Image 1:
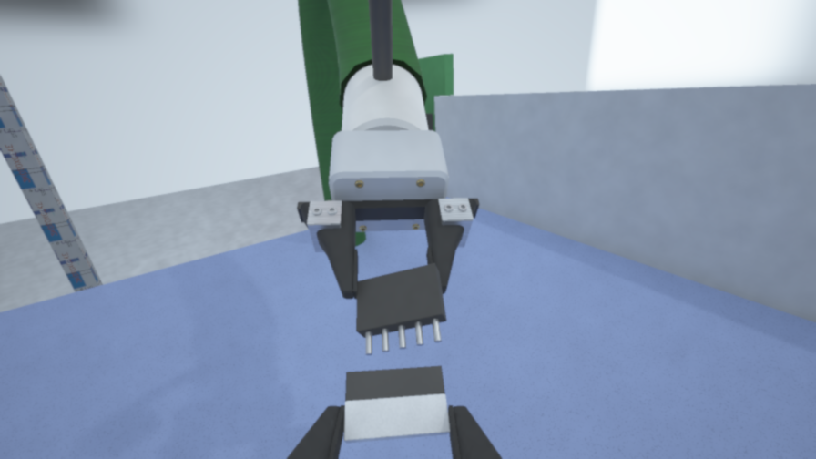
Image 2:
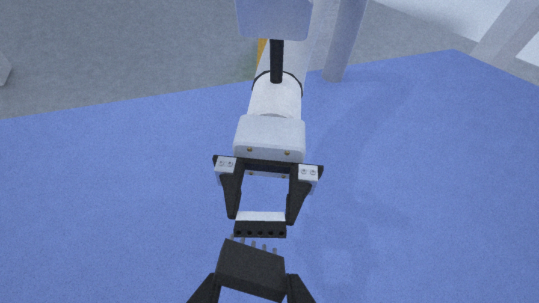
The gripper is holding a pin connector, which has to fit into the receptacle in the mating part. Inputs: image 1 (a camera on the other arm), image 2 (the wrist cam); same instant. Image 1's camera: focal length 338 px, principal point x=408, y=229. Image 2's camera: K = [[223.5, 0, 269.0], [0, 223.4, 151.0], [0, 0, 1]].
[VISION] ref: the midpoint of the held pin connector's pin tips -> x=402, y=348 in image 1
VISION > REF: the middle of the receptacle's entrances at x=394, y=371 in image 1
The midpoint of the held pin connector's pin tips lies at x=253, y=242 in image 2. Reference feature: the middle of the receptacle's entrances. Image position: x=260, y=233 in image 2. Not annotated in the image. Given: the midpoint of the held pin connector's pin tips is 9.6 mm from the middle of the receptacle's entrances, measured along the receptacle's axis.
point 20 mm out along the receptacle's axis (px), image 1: x=391, y=325
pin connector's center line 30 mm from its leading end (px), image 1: x=398, y=287
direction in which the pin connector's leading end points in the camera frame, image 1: [0.08, 0.78, -0.62]
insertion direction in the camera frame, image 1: [0.08, 0.78, -0.62]
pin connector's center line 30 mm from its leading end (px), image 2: x=250, y=278
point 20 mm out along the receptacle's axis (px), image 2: x=259, y=253
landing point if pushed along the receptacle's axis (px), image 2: x=254, y=233
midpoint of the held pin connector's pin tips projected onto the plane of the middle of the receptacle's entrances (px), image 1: x=404, y=370
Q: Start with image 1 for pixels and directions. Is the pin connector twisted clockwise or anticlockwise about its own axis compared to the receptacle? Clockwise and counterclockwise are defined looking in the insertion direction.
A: clockwise
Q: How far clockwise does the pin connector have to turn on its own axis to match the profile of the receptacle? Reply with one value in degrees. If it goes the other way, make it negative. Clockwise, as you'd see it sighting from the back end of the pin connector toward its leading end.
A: -21
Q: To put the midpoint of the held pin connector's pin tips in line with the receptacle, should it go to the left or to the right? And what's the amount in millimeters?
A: left, 4.3 mm
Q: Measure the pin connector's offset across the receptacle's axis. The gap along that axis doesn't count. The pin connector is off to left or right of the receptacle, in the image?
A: Right
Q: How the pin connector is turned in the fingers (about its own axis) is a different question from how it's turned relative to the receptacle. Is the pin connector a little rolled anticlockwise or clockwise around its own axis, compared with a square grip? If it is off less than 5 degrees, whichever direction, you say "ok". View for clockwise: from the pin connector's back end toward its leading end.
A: clockwise
